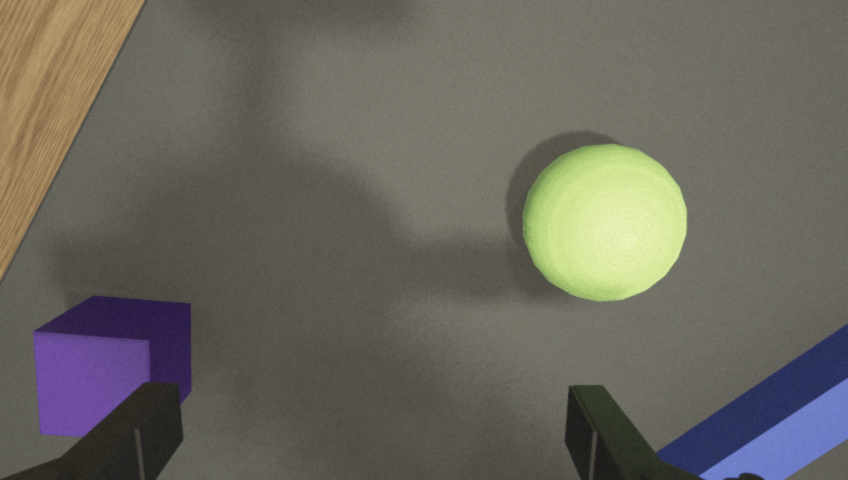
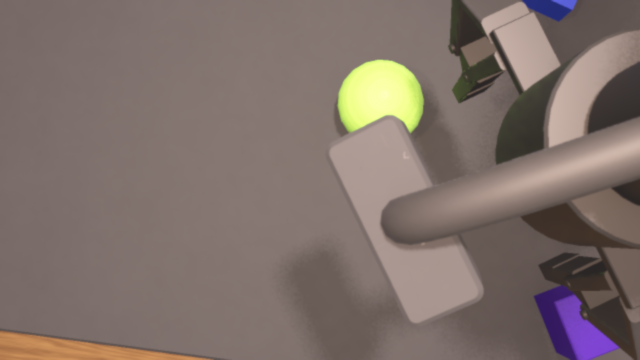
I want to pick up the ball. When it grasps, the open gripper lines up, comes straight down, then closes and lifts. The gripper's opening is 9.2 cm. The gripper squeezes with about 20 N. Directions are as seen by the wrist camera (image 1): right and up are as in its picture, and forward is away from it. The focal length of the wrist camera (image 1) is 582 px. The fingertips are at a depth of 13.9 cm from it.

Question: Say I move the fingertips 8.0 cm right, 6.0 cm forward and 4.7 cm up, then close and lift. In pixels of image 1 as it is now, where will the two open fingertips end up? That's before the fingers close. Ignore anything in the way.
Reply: (488, 220) and (757, 223)

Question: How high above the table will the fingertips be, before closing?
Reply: 2.9 cm

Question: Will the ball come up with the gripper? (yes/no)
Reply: yes

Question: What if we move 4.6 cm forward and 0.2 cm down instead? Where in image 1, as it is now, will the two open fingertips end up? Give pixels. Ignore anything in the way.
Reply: (241, 375) and (531, 377)

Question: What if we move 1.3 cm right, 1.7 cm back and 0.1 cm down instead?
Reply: (207, 439) and (645, 442)

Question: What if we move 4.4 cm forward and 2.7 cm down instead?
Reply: (240, 455) and (532, 456)

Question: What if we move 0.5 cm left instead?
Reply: (158, 411) and (543, 413)

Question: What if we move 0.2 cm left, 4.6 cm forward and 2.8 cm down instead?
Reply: (235, 456) and (524, 458)

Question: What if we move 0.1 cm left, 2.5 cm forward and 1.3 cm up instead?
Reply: (216, 338) and (542, 340)
